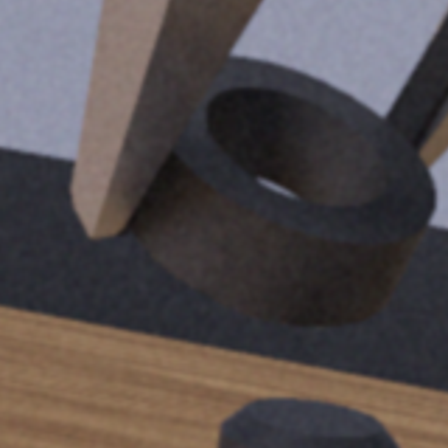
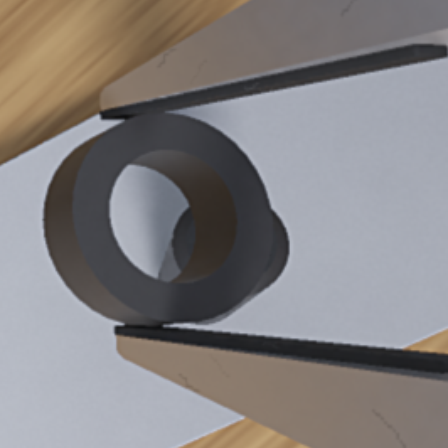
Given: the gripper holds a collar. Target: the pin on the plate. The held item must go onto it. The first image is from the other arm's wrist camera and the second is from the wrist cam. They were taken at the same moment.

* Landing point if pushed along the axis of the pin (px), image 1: [234, 375]
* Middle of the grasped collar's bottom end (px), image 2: [136, 226]
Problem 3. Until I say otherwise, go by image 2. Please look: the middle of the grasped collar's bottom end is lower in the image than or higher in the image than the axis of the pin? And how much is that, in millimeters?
Higher, 0.8 mm
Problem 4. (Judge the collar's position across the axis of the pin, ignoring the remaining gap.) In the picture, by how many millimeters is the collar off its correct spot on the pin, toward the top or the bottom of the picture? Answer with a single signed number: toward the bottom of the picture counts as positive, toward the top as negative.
-0.8 mm
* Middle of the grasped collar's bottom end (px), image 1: [256, 229]
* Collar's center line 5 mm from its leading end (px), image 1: [278, 182]
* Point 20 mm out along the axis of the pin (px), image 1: [351, 171]
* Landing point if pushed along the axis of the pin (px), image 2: [134, 241]
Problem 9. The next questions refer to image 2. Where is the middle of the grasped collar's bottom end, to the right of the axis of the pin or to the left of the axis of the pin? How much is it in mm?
Left, 12.3 mm
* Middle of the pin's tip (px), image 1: [314, 416]
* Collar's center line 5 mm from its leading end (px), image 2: [156, 220]
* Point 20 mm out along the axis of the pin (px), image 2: [250, 216]
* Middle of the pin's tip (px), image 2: [231, 242]
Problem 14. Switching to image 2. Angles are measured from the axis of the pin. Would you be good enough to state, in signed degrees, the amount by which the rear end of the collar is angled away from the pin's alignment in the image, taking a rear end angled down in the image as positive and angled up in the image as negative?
+2°
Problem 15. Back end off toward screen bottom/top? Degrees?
Toward screen bottom, 2°
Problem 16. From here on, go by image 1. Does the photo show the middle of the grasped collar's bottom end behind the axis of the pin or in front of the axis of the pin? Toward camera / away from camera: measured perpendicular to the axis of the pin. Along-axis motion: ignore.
Behind
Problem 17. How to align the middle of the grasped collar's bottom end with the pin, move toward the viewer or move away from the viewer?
Toward
